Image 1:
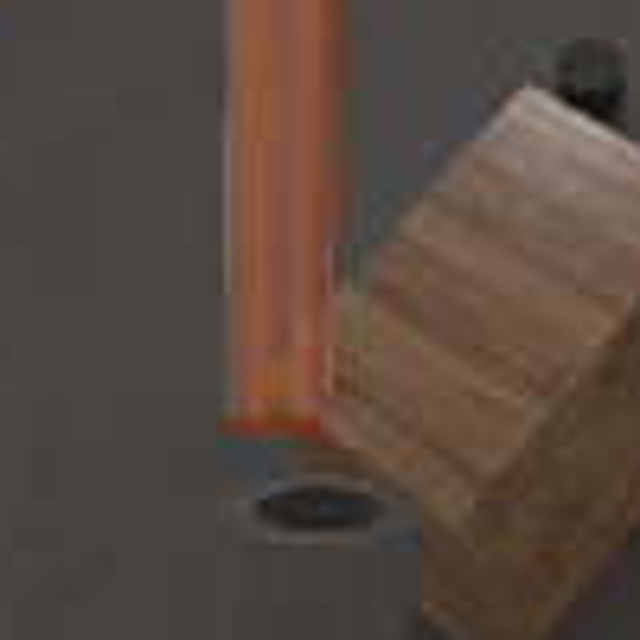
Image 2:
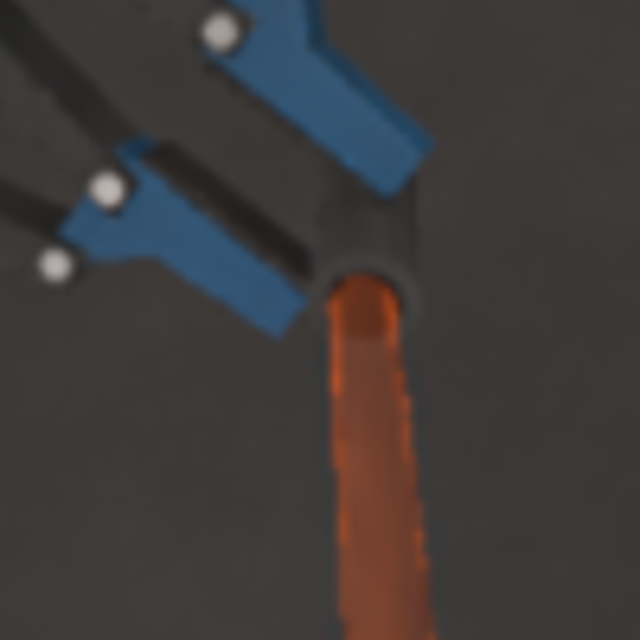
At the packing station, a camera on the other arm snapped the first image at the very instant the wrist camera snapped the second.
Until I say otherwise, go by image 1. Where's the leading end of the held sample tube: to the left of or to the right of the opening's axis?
Left
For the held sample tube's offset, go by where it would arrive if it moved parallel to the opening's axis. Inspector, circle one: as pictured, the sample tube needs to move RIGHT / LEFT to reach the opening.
Right
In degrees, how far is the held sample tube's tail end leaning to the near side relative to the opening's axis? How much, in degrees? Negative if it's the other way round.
-5
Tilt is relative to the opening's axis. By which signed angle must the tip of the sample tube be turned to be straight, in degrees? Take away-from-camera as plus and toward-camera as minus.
+5°
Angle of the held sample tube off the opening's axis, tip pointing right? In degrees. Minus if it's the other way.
-1
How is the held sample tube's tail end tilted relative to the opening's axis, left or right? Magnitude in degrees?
1° right
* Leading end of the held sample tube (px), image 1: x=276, y=423
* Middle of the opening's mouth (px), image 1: x=320, y=508
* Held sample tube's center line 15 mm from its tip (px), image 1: x=279, y=223
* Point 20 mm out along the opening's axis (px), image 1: x=320, y=256
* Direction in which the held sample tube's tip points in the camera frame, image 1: [-0.02, 0.97, 0.22]
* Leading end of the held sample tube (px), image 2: x=361, y=300
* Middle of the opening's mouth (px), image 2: x=363, y=306
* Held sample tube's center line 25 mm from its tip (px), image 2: x=369, y=402
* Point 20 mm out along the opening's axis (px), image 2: x=361, y=372
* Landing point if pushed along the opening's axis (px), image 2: x=362, y=277
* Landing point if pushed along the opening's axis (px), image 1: x=277, y=520
